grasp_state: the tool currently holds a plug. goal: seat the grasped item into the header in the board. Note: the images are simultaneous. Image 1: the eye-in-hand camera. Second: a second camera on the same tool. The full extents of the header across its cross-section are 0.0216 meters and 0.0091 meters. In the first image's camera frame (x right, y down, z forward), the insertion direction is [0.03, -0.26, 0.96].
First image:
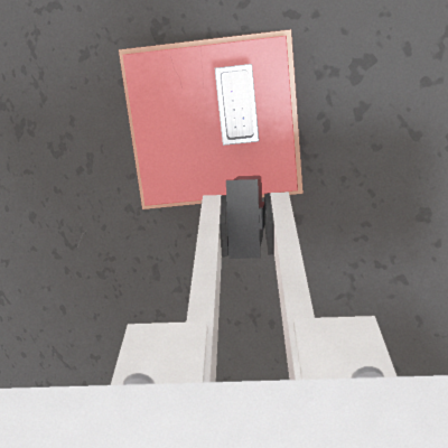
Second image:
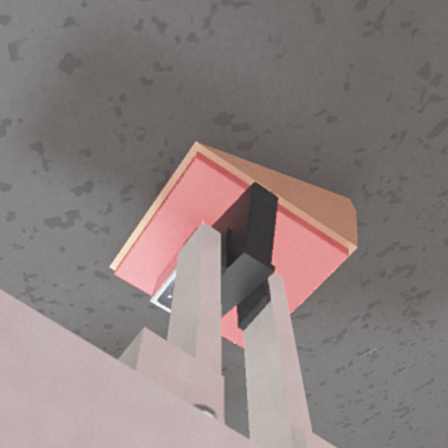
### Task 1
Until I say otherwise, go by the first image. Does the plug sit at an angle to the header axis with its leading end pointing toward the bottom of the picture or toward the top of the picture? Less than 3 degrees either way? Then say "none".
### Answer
down

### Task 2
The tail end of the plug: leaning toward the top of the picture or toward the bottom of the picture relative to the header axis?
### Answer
up

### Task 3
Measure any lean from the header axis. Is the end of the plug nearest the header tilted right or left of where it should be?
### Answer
right

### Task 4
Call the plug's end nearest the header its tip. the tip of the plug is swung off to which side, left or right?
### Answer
right

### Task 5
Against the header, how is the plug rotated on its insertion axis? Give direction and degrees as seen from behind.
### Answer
Clockwise 3°

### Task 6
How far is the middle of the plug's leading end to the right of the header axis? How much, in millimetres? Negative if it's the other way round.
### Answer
+4

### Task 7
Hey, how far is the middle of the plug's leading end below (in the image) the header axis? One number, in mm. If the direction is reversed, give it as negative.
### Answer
+33

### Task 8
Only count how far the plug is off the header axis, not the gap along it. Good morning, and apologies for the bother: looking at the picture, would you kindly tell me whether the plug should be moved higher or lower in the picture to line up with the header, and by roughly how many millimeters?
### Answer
Higher, by 33 mm
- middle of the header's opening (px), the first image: [237, 105]
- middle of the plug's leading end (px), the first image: [249, 207]
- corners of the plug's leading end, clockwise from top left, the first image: [236, 176], [261, 175], [263, 237], [238, 238]
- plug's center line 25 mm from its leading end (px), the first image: [244, 217]
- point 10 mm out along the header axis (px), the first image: [236, 106]
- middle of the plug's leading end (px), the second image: [243, 212]
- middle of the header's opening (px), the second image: [185, 287]
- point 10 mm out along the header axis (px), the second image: [179, 307]
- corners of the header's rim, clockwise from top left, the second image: [190, 256], [216, 272], [180, 315], [155, 301]
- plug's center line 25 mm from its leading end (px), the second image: [233, 274]
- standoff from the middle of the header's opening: 1 mm
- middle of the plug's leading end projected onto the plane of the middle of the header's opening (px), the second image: [244, 210]
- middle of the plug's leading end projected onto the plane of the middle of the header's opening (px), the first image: [249, 206]
